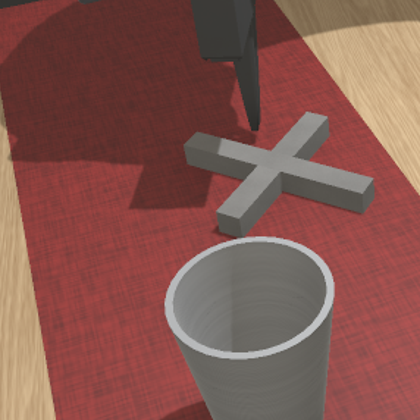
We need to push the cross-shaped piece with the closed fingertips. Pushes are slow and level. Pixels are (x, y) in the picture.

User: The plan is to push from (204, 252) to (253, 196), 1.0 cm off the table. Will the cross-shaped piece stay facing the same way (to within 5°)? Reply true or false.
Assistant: true
